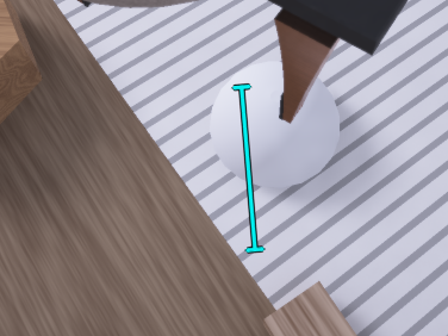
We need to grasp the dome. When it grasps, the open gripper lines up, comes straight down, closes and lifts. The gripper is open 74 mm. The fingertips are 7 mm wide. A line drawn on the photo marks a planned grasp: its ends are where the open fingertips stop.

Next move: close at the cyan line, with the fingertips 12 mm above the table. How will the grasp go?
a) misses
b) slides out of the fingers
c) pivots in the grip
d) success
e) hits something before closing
e
